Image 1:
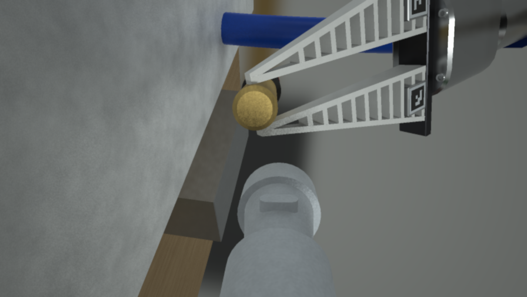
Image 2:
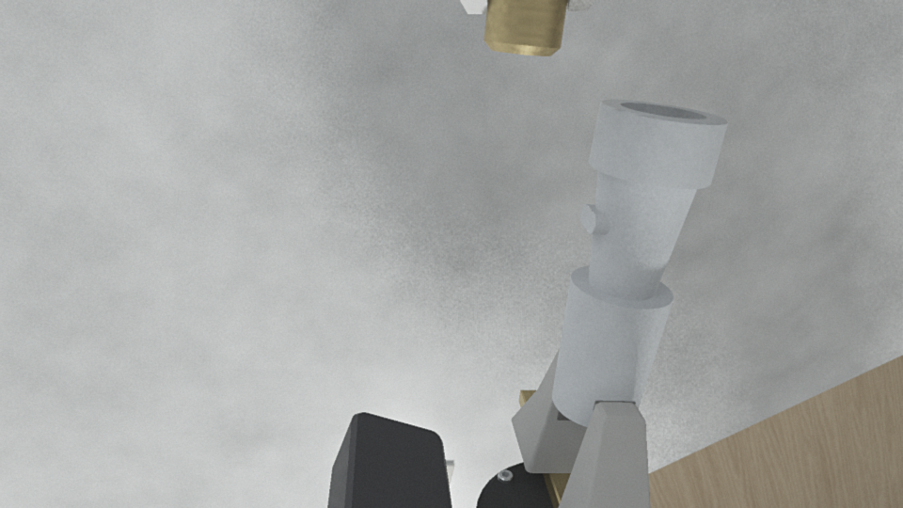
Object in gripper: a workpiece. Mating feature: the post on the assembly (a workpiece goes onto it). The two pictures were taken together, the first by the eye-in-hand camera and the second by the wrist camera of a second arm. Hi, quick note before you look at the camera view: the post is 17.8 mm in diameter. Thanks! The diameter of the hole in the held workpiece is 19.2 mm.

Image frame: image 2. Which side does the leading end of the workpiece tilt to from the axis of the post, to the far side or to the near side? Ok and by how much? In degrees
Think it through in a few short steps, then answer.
Leading end at (662, 110)
50 mm back along its center line: (616, 304)
If it were straight, that would be at (621, 306)
The difference has a component of 1.3 px to the far side
At about 1.58 px/mm, that's 1.3 / 1.58 = 0.8 mm
Its rear end leans asin(0.8 / 50) = 1° that way, so its leading end points to the near side
Final answer: 1 degree to the near side

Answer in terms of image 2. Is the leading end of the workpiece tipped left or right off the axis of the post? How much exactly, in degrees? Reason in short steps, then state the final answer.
Leading end at (662, 110)
50 mm back along its center line: (616, 304)
If it were straight, that would be at (621, 306)
The difference has a component of 4.6 px left
At about 4.0 px/mm, that's 4.6 / 4.0 = 1.2 mm
Its rear end leans asin(1.2 / 50) = 1° that way, so its leading end points right
Final answer: 1 degree right

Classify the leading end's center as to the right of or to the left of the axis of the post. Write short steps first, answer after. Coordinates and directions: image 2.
Leading end at (662, 110), post at (520, 53)
Gap along the axis ≈ 9.1 mm
Pushed straight on, it lands at (671, 69)
Its miss has a component of 151.5 px right
Scale that way ≈ 4.47 px/mm
Offset = 151.5 / 4.47 = 33.9 mm
Final answer: Right
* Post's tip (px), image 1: (254, 109)
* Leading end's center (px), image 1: (279, 197)
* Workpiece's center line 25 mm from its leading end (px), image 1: (278, 232)
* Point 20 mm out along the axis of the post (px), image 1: (250, 119)
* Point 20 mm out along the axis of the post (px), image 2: (510, 139)
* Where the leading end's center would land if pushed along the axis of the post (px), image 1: (278, 187)
